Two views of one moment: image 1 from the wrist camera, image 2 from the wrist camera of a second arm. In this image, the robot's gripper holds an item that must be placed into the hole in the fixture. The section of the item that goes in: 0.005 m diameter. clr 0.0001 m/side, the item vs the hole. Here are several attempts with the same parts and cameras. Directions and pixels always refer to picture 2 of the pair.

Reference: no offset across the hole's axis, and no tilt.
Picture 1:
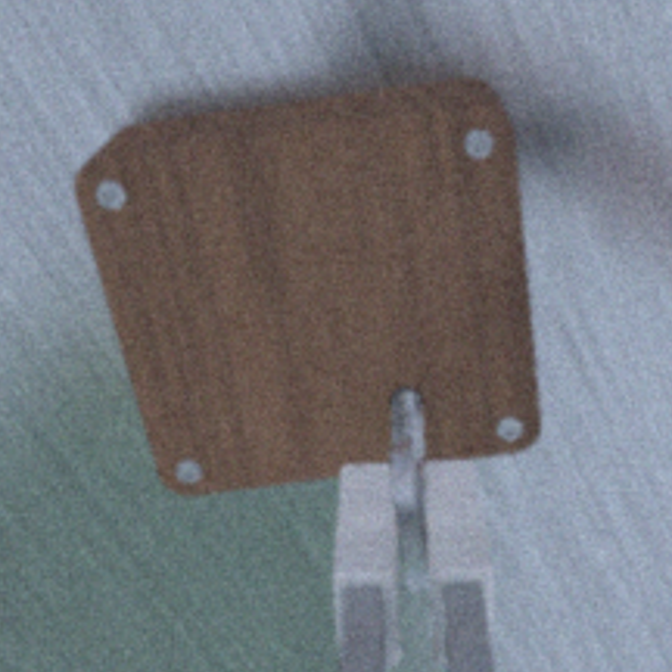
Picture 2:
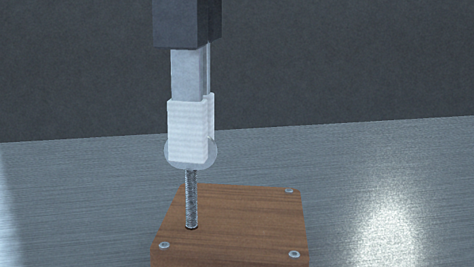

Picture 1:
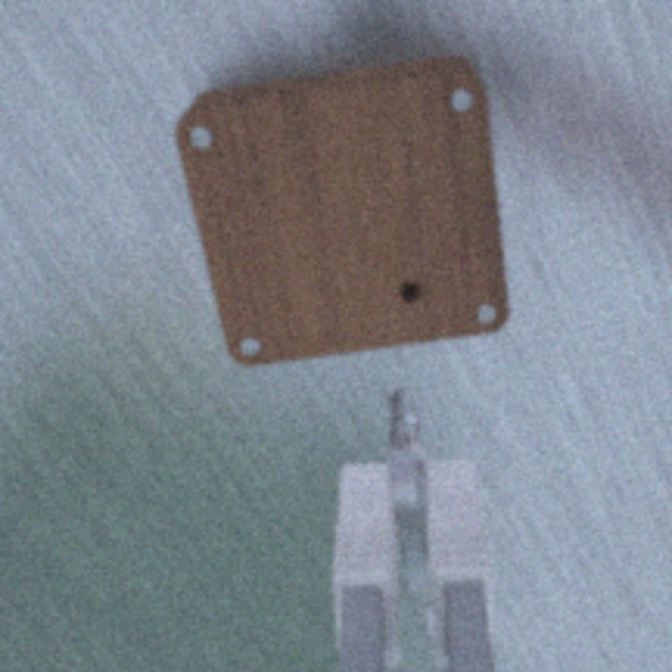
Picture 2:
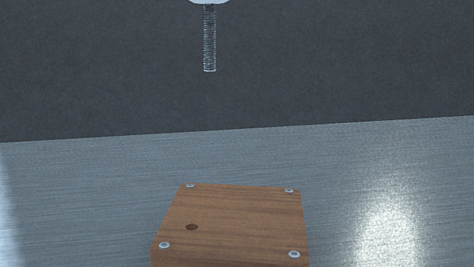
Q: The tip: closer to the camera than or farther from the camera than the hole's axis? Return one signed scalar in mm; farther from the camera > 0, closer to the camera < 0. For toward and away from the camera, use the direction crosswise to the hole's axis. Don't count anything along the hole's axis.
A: 1.1
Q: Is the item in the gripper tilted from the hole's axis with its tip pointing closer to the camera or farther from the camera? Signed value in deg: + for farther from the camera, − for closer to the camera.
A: 1
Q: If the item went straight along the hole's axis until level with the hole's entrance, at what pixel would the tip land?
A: [210, 225]

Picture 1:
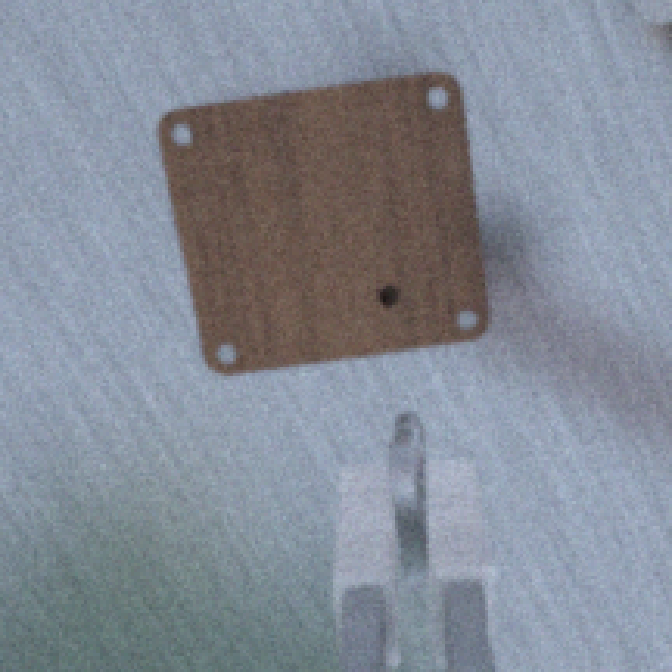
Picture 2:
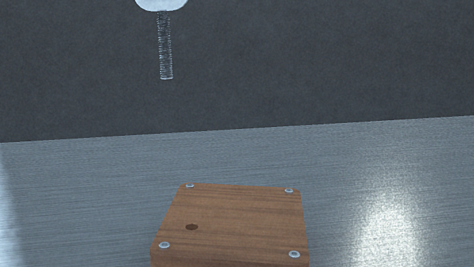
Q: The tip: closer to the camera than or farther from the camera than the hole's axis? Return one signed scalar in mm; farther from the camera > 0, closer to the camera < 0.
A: -0.5
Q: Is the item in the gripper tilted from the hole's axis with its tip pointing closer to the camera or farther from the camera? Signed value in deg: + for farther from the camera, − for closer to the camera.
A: -1
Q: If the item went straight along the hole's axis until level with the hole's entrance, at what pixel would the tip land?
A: [170, 228]
